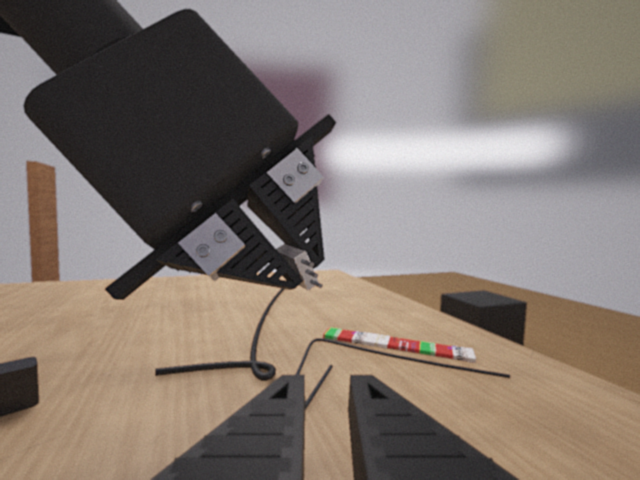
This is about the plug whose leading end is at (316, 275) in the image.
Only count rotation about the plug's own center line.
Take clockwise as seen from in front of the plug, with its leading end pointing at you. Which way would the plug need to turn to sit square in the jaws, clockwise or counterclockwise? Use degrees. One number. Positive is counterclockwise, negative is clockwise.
12

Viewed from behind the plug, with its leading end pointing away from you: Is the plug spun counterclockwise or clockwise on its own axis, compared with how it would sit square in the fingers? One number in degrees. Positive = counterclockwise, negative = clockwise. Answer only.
12

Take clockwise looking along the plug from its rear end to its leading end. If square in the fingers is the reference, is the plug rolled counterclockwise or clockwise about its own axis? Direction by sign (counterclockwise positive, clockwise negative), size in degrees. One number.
12

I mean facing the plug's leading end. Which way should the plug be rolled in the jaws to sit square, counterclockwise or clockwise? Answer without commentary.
Counterclockwise
